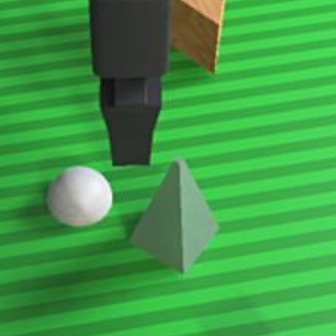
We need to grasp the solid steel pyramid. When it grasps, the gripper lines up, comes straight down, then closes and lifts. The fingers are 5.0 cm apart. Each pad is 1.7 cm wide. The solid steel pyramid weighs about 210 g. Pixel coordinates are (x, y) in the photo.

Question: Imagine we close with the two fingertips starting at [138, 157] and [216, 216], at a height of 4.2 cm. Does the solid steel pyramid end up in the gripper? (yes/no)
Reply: yes
